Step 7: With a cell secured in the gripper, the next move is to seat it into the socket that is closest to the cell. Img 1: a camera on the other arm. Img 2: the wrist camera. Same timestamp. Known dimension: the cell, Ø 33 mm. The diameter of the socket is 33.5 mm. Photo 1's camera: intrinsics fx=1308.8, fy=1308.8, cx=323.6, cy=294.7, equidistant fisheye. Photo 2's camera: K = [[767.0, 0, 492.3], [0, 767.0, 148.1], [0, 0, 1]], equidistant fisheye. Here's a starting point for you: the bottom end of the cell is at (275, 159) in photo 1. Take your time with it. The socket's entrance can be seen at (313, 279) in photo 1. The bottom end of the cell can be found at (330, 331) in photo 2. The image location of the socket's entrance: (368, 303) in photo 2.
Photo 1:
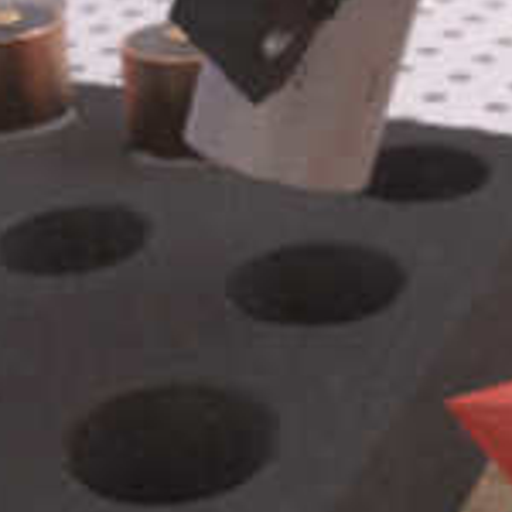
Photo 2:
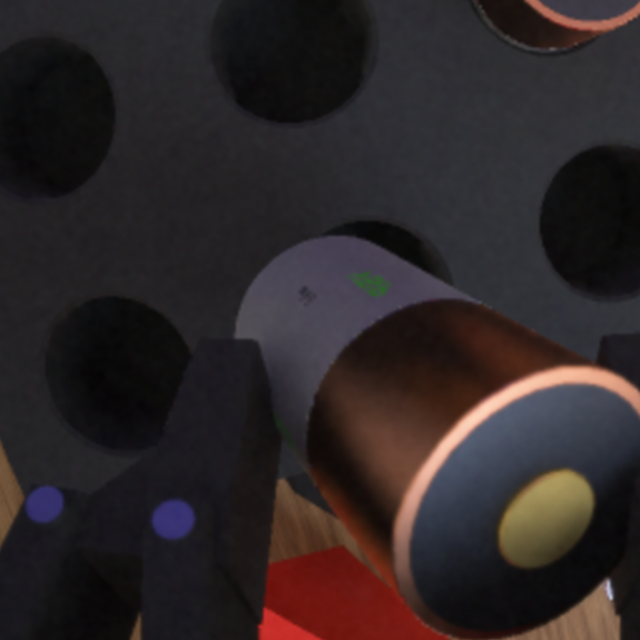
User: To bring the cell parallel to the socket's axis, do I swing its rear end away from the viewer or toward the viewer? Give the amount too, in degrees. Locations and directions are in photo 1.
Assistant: Toward, 9 degrees

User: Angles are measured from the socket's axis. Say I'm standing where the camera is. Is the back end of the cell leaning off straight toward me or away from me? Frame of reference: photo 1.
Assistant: Away
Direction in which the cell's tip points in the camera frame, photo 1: [-0.27, 0.91, 0.32]

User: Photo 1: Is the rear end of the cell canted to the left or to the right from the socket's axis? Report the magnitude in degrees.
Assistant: Right, 18 degrees

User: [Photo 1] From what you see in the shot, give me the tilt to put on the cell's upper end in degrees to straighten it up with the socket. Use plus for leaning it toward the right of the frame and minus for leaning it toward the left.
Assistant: -18°
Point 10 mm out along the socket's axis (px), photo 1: (311, 231)
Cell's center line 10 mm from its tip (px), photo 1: (290, 105)
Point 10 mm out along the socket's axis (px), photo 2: (372, 312)

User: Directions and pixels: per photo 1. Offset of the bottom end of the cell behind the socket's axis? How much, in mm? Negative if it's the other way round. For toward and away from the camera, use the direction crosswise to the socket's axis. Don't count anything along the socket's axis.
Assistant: -6.0

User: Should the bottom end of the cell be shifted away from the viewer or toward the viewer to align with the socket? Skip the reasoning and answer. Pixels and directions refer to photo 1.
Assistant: Away
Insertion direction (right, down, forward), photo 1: [0.03, 0.88, 0.48]
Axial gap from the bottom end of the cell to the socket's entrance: 27.3 mm
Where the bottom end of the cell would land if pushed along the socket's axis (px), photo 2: (327, 302)
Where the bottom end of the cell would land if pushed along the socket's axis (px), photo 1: (282, 295)
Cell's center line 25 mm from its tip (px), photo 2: (392, 388)

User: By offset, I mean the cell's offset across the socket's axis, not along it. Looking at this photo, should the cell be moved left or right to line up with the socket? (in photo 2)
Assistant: It should be moved right.
